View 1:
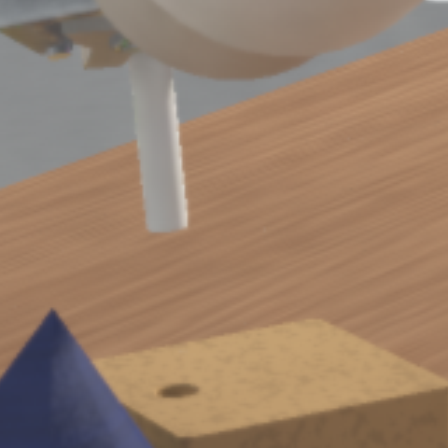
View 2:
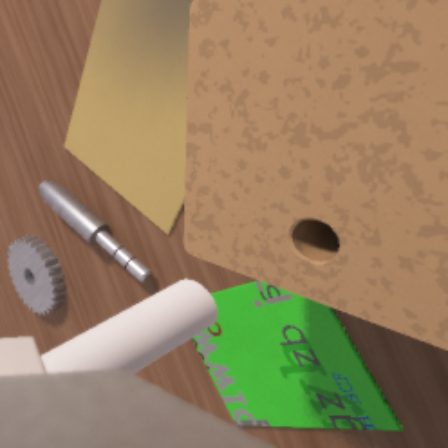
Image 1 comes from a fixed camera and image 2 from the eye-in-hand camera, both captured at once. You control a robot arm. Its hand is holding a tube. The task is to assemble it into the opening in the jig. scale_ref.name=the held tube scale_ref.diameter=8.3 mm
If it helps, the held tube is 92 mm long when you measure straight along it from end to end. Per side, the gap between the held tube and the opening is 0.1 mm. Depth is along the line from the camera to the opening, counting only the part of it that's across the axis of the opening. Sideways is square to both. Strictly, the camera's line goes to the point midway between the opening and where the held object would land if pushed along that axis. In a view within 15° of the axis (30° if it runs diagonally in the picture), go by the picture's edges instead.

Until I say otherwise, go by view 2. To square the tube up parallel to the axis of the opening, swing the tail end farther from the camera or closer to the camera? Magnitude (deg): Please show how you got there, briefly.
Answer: Tip at (194, 303)
20 mm back along its center line: (103, 356)
If it were straight, that would be at (103, 350)
The difference has a component of 3.0 px farther from the camera
At about 3.73 px/mm, that's 3.0 / 3.73 = 0.8 mm
Its tail end leans asin(0.8 / 20) = 2° that way, so its tip points closer to the camera
Answer: closer, 2 degrees
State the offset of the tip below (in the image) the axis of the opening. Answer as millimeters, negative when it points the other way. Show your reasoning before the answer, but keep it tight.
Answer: Tip at (194, 303), opening at (313, 241)
Gap along the axis ≈ 34.8 mm
Pushed straight in, it lands at (313, 241)
Its miss has a component of 0.3 px down in the image
Scale that way ≈ 5.63 px/mm
Offset = 0.3 / 5.63 = 0.1 mm
Answer: 0.1
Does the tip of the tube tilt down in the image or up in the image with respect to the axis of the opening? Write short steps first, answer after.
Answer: Tip at (194, 303)
20 mm back along its center line: (103, 356)
If it were straight, that would be at (103, 350)
The difference has a component of 4.7 px down in the image
At about 7.36 px/mm, that's 4.7 / 7.36 = 0.6 mm
Its tail end leans asin(0.6 / 20) = 2° that way, so its tip points up in the image
Answer: up
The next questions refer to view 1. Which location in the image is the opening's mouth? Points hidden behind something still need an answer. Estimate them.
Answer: (176, 390)
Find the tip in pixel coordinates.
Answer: (167, 226)
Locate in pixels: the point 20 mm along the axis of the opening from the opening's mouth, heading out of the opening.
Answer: (171, 296)
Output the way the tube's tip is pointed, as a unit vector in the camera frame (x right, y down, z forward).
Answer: [0.15, 0.94, 0.30]
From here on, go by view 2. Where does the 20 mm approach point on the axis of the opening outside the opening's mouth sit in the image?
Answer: (250, 274)
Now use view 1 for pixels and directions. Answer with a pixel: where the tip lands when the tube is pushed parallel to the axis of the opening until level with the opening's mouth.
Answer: (176, 390)
